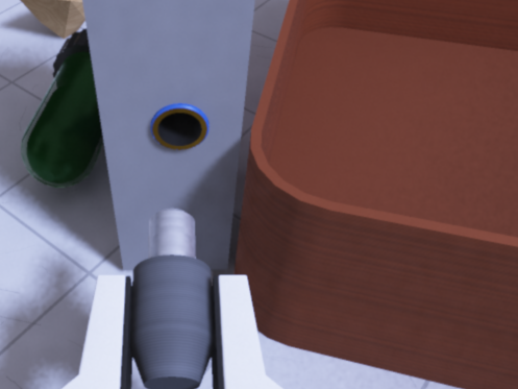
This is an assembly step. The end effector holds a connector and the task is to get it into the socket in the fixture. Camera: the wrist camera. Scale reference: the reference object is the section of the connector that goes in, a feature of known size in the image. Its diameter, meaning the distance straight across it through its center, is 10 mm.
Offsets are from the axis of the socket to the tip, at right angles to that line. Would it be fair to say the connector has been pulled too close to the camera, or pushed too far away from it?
pushed
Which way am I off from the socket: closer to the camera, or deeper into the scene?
Deeper into the scene.
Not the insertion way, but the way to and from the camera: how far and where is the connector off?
5 mm too far from the camera
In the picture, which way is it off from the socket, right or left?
left
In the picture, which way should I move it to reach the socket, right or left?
right
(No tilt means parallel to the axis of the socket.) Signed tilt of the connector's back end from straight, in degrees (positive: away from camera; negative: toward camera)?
+7°
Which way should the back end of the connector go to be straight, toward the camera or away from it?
Toward the camera, by 7°.
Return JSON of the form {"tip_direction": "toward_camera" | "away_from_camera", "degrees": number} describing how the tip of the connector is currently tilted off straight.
{"tip_direction": "toward_camera", "degrees": 7}
